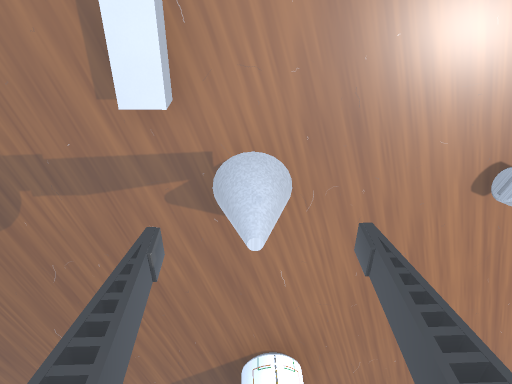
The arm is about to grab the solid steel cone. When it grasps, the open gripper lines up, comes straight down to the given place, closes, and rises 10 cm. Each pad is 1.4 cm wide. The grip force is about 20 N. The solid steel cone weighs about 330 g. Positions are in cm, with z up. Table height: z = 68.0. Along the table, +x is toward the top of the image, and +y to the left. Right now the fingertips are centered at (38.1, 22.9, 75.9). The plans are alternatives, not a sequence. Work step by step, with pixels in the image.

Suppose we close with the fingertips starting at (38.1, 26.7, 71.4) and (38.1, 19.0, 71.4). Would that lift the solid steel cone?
Open fingertips: (180, 185) and (331, 182)
Their height above the table: 3.4 cm
Way in: clear.
Between the pads: nothing. They close 0.3 cm to the side of it.
Answer: No.

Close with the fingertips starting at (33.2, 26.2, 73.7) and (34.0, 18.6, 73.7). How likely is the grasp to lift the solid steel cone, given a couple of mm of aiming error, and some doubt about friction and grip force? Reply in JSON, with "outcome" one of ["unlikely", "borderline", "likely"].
Open fingertips: (194, 288) and (341, 272)
Their height above the table: 5.7 cm
Way in: clear.
Between the pads: nothing. They close 3.5 cm short of it.
Answer: {"outcome": "unlikely"}

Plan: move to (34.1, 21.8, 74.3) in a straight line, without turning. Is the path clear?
Path of the gripper's tip: (260, 238) to (278, 281)
Height above the table: 7.9 cm to 6.3 cm
Nothing is in the way.
Answer: Yes.
